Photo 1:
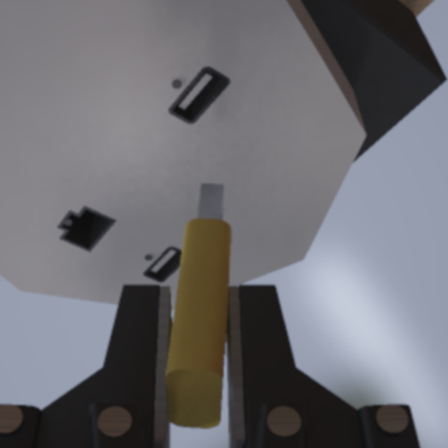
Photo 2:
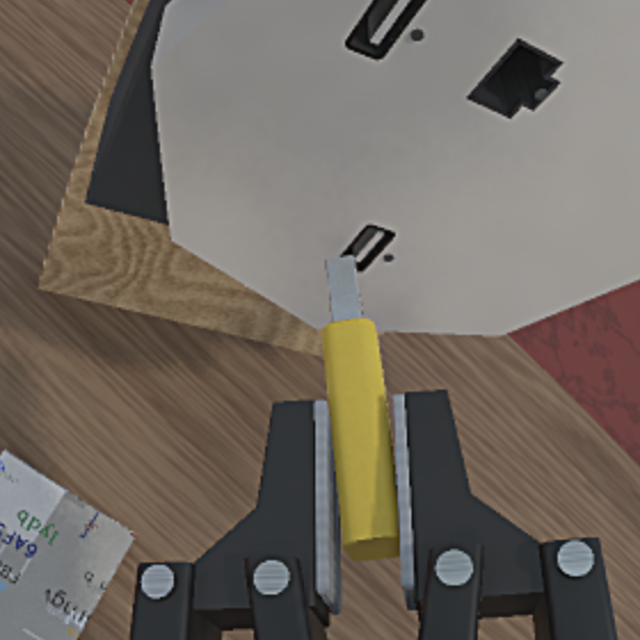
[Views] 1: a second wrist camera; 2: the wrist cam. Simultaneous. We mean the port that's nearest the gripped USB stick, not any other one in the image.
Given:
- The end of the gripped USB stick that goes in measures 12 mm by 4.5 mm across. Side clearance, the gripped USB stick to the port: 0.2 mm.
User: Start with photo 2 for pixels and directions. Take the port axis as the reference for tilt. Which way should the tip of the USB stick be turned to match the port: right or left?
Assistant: Right

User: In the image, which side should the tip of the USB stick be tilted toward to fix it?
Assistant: Right

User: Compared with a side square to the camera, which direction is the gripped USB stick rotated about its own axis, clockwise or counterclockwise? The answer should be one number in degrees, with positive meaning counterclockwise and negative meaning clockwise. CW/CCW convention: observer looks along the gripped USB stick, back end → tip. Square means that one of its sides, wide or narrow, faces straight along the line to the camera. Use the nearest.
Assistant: +3

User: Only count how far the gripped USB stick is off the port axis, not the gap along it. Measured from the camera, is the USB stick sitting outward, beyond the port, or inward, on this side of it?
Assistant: Inward

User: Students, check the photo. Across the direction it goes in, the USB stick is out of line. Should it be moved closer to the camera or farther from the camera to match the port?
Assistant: Farther

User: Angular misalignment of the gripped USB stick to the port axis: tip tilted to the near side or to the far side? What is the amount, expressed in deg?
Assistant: 6 deg to the near side

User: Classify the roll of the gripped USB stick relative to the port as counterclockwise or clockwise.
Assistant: Counterclockwise

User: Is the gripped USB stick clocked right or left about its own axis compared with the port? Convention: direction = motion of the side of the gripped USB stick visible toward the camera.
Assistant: Left
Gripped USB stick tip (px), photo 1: [212, 207]
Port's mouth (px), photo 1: [198, 96]
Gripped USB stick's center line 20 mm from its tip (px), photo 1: [205, 279]
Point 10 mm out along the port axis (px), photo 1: [198, 126]
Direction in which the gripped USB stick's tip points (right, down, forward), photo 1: [0.07, -0.70, 0.71]
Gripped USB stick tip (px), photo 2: [343, 275]
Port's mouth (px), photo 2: [364, 249]
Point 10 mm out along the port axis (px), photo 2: [366, 291]
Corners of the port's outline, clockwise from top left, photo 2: [369, 226], [392, 234], [360, 270], [338, 263]
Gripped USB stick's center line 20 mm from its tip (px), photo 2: [356, 386]
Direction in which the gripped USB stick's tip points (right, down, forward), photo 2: [-0.10, -0.93, 0.36]
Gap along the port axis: 17.1 mm
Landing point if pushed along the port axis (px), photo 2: [341, 199]
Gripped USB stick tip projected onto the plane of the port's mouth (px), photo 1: [211, 151]

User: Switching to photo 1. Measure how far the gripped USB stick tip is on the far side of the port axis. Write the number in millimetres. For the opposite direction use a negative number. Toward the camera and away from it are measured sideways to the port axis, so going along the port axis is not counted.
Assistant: +14.5

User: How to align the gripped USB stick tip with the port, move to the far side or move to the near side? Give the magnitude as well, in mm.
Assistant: 14.5 mm to the near side
